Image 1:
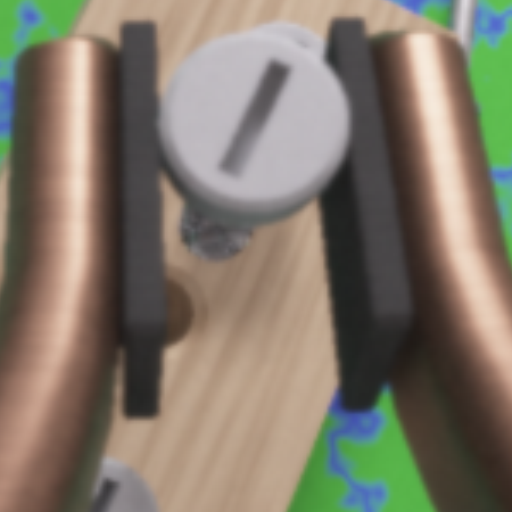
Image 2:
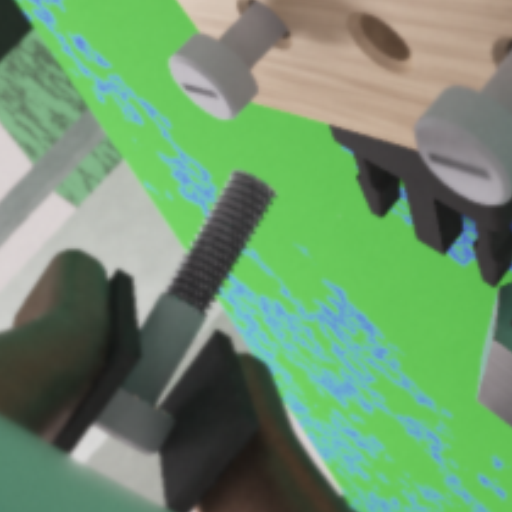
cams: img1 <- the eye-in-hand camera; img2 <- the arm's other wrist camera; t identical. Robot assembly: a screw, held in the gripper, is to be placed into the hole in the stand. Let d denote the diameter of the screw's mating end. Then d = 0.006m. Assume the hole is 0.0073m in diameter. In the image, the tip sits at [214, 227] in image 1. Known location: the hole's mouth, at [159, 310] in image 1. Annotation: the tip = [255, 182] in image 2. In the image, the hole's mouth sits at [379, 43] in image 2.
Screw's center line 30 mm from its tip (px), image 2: [118, 415]
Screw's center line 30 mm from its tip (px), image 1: [252, 127]
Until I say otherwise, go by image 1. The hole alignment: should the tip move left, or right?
Right
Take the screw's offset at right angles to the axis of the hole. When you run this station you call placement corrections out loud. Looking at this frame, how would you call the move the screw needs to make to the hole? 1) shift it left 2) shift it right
2
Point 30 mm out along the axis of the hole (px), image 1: [260, 258]
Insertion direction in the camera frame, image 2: [0.67, -0.73, 0.12]
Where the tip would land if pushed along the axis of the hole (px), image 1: [150, 269]
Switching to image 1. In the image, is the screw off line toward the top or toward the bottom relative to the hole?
Toward the top
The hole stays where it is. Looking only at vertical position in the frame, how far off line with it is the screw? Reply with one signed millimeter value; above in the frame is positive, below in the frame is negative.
+4.1 mm
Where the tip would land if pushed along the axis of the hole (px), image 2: [369, 55]
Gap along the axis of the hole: 21.2 mm
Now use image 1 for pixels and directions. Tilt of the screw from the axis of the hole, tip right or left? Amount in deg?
Right, 12.3 degrees
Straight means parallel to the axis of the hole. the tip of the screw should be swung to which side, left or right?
left
